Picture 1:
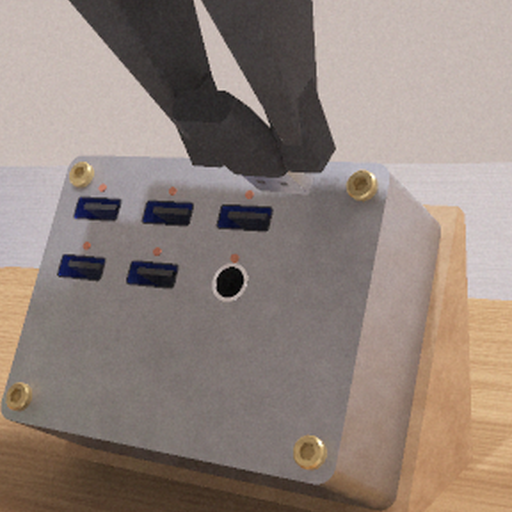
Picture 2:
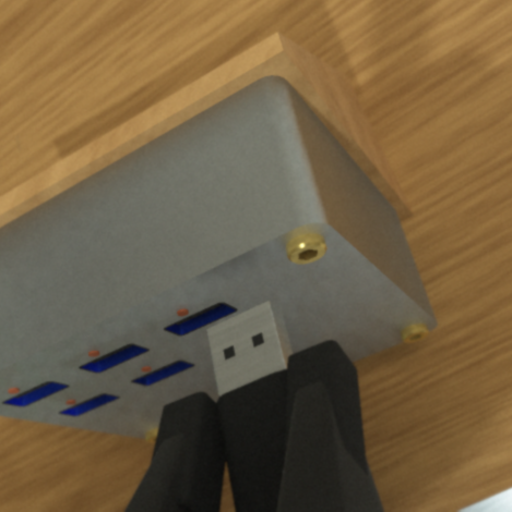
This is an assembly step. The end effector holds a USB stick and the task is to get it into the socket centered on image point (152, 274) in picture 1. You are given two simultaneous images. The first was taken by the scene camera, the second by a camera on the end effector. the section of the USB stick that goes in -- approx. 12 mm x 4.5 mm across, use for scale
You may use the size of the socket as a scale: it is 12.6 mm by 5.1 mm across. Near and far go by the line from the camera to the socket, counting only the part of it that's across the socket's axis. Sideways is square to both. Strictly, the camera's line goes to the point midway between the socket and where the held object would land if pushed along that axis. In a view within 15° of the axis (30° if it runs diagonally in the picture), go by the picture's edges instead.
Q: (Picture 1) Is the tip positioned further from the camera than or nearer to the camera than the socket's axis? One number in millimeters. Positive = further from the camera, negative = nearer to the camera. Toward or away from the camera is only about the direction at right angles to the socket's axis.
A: -20

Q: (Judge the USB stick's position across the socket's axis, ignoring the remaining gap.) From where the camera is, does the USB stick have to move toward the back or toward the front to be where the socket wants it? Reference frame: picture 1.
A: back

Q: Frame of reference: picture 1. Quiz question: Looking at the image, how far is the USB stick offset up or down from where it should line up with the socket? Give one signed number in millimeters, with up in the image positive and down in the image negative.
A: +33 mm

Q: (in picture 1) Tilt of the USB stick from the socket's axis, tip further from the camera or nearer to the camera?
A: Further

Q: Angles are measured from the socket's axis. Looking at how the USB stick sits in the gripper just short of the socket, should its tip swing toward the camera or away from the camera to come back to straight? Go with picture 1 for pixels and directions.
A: Its tip should swing 2° toward the camera.
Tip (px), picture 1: (286, 183)
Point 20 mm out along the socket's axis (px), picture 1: (102, 244)
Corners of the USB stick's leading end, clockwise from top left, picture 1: (263, 171), (314, 175), (309, 195), (258, 190)
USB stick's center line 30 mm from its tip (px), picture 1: (222, 124)
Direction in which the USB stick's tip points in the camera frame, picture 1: [0.50, 0.40, 0.77]
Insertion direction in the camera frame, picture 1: [0.53, 0.40, 0.75]
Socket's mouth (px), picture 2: (162, 373)
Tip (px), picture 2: (243, 317)
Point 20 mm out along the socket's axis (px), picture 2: (173, 470)
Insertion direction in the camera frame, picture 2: [-0.22, -0.82, 0.52]
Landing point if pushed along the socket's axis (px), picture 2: (237, 283)
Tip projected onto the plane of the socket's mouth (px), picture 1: (299, 194)

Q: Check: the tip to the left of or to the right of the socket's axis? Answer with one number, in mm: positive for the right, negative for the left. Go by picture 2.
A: 16

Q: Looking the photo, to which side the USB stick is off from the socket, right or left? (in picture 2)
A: Right
